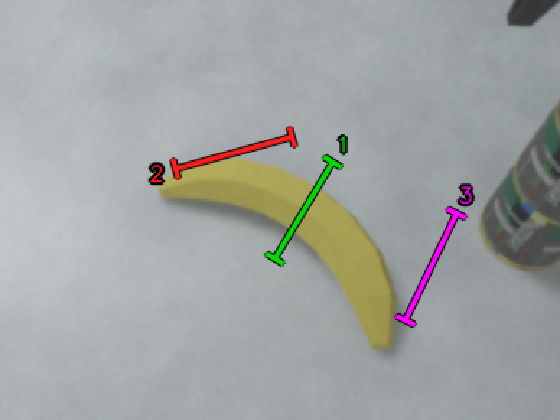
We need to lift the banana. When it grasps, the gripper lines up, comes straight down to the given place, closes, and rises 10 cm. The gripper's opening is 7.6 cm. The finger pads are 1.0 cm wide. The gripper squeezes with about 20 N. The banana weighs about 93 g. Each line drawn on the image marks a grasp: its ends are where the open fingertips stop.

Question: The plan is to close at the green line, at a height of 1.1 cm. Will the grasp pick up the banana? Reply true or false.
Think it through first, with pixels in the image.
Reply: Open fingertips: (274, 258) and (332, 162)
Way in: clear.
The fingers overlap it by 1.8 cm from their tips.
Width at the pads: 3.4 cm
Once gripped, the pads press on it about 5° from head-on.
Weight: about 93 g
Center of mass: (295, 220), 1.0 cm horizontally from the middle of where it's gripped
The pads can hold that.
Answer: true
